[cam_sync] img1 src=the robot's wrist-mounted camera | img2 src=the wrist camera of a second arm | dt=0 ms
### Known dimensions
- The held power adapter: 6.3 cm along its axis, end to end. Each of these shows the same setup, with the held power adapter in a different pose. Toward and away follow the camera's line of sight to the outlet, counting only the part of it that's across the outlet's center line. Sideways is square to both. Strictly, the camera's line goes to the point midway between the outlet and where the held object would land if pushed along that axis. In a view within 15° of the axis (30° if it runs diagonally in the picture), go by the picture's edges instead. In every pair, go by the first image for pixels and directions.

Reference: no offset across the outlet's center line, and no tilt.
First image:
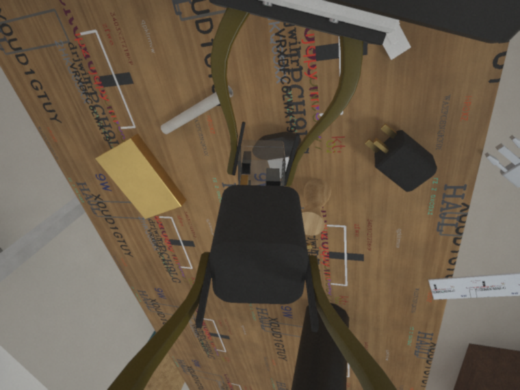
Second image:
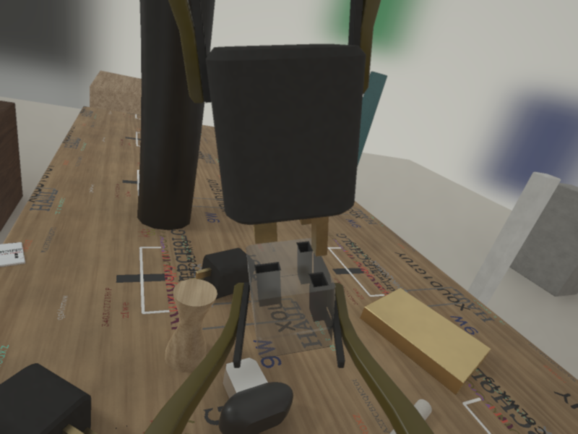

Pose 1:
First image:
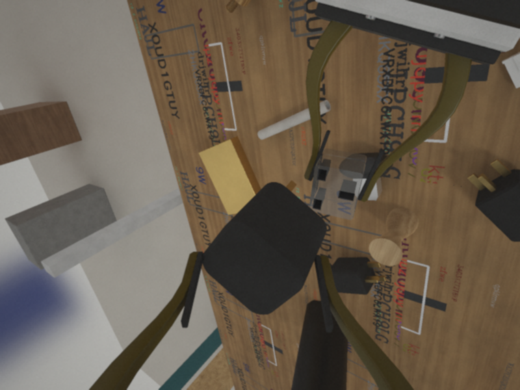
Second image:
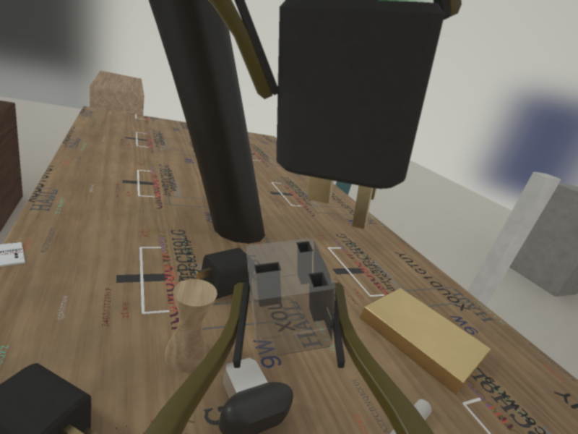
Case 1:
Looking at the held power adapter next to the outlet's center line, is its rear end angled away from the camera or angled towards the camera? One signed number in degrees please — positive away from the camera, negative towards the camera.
-3
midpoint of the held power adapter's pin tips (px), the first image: [292, 207]
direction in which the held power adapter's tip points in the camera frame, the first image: [0.40, -0.42, 0.82]

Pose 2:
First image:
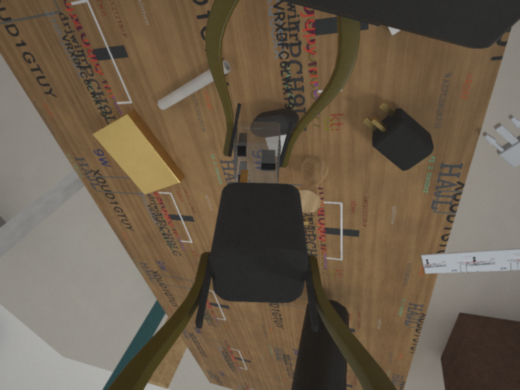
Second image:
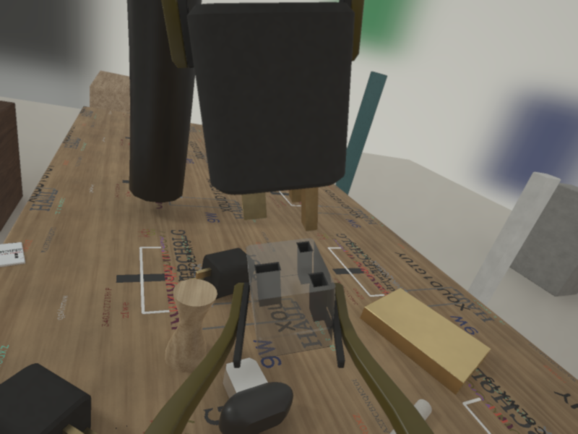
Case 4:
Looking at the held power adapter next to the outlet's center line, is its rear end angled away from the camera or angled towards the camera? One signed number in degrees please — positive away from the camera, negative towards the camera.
0
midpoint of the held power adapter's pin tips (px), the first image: [261, 189]
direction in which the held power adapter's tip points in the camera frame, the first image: [0.02, -0.64, 0.77]

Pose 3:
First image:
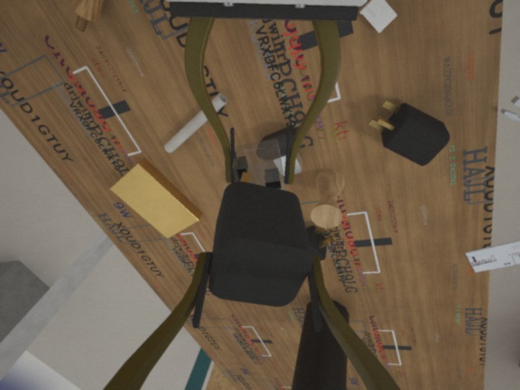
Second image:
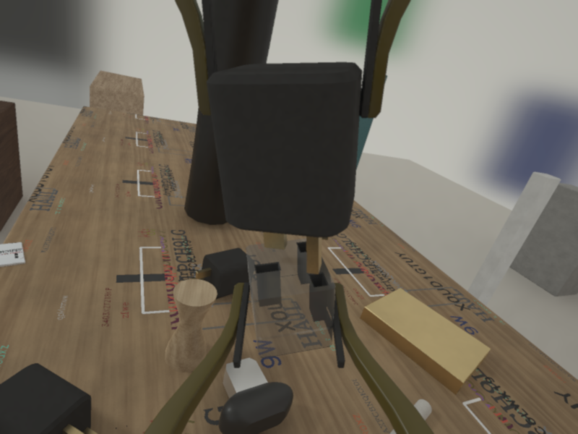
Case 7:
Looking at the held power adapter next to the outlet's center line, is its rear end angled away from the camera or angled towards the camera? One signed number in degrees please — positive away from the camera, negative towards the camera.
0
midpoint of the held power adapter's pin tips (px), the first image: [256, 195]
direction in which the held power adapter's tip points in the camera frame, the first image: [-0.03, -0.57, 0.82]

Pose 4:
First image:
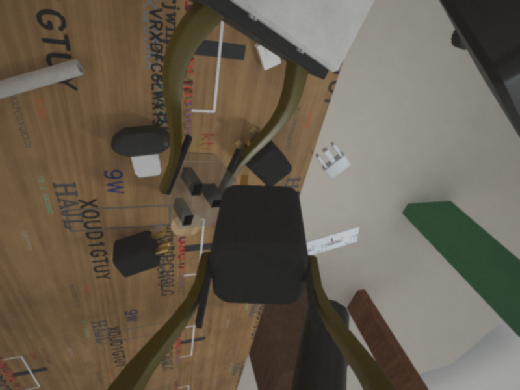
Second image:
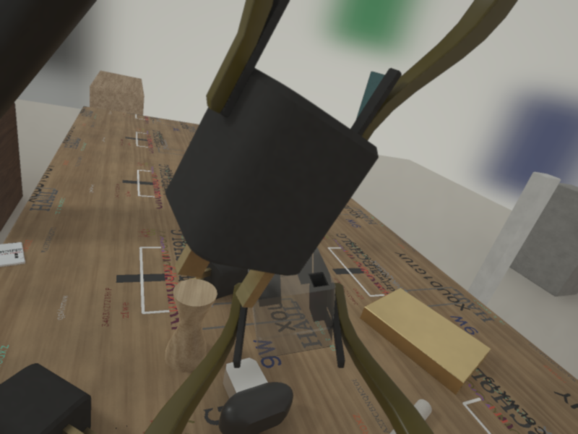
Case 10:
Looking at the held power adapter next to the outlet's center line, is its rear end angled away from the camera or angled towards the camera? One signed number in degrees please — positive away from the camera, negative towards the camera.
-24
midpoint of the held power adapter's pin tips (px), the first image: [260, 195]
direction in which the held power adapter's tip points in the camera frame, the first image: [0.02, -0.57, 0.82]
